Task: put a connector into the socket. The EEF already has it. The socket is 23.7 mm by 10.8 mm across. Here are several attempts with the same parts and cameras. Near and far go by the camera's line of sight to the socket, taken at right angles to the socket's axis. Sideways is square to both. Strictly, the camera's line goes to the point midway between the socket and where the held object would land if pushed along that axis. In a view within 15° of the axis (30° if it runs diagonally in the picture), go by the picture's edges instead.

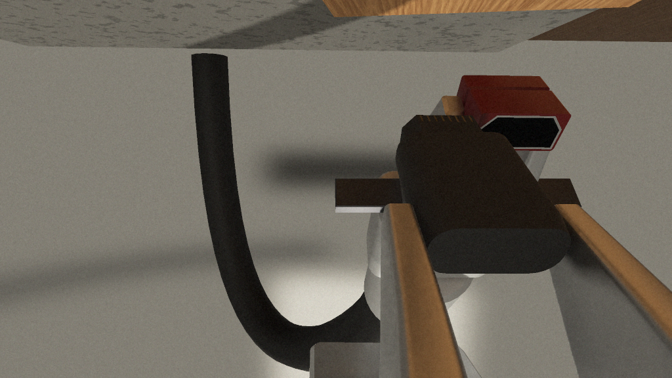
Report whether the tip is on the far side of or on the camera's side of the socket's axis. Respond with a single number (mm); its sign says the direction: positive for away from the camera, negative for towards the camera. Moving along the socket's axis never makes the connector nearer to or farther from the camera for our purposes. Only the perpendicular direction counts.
-14.5
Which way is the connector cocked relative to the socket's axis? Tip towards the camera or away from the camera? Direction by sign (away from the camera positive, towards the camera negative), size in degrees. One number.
5
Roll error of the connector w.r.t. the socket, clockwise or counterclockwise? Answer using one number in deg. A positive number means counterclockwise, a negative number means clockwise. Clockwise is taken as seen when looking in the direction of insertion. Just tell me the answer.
0
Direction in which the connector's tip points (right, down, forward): [-0.02, -0.62, 0.78]

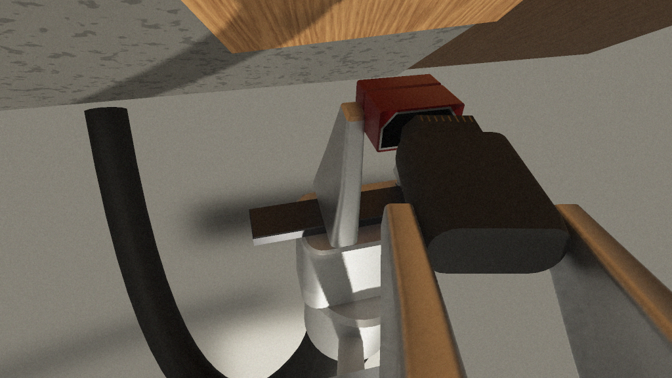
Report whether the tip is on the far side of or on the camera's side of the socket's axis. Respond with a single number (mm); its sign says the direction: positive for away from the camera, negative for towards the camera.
3.6
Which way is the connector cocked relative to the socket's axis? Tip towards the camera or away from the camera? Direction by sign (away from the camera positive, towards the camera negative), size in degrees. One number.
10
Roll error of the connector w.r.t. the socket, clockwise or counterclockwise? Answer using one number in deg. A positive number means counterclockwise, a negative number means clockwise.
0
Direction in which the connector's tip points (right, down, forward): [-0.02, -0.62, 0.78]

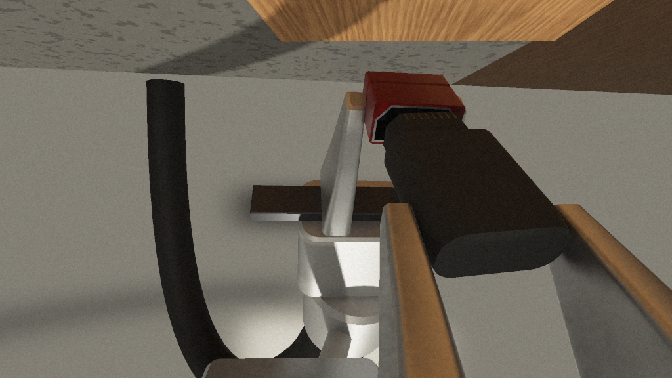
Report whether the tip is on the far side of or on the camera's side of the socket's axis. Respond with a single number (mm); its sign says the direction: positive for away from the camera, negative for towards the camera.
1.1
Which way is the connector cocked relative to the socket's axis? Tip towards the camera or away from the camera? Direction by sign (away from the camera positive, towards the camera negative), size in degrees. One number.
-4
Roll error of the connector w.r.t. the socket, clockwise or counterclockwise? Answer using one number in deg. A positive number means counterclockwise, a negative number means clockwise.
2
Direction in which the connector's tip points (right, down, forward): [-0.16, -0.64, 0.75]

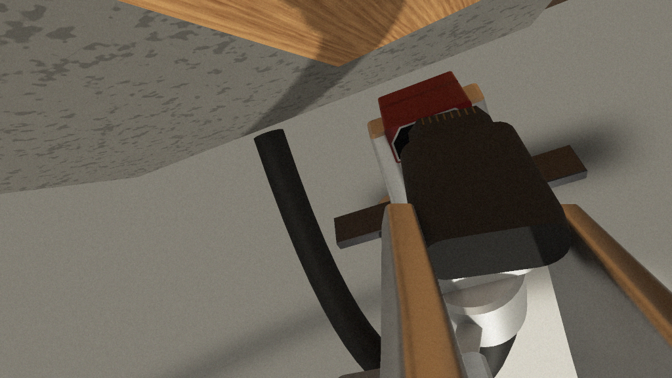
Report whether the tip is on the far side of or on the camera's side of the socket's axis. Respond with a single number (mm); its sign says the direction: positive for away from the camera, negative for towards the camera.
-2.5
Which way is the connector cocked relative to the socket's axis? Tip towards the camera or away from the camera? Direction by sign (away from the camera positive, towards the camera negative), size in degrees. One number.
0
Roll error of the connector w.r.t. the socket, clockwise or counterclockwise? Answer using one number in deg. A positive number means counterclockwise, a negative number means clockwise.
-6
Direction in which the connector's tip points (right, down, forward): [0.03, -0.65, 0.76]

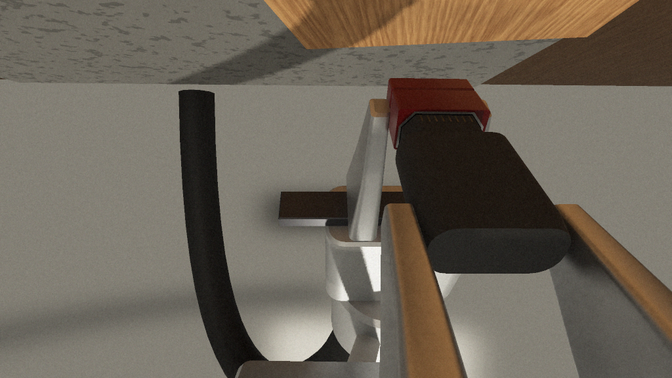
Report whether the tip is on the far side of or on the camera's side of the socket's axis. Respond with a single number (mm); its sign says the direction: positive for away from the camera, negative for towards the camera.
0.0
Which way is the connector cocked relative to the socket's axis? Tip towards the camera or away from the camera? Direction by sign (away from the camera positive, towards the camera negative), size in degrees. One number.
0
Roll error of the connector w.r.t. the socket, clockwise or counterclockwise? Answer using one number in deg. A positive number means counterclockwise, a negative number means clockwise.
0
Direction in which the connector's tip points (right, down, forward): [-0.02, -0.62, 0.78]

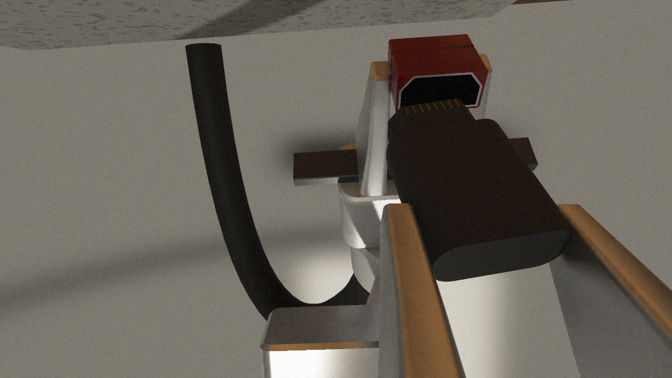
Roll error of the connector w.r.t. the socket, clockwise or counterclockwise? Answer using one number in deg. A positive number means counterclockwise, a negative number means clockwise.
1
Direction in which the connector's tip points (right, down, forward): [-0.14, -0.72, 0.68]

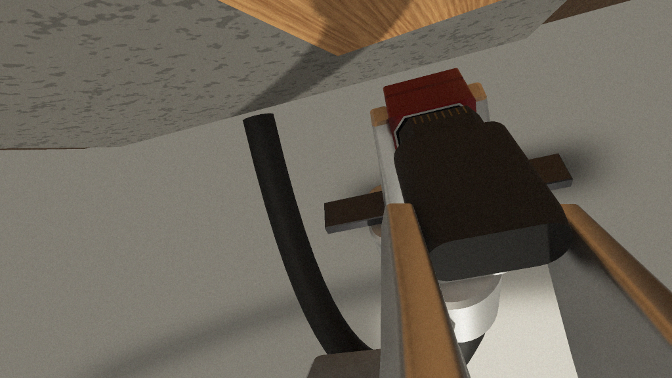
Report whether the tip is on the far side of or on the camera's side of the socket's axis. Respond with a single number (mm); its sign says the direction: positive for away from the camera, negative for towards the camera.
-4.6
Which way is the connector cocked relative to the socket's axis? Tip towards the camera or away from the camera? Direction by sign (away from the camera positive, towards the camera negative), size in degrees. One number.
-2
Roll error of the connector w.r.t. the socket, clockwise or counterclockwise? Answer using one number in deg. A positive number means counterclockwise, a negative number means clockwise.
-3
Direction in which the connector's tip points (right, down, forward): [-0.04, -0.65, 0.76]

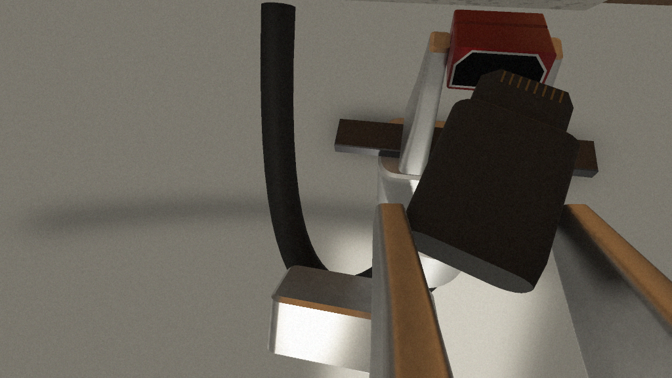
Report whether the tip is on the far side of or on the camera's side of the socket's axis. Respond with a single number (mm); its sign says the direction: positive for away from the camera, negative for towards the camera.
-1.0
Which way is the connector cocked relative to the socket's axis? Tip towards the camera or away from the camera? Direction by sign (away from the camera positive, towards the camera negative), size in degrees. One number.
-8
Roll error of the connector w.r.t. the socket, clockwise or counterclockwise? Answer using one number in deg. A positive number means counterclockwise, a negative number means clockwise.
-7
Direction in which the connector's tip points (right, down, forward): [0.44, -0.83, 0.33]
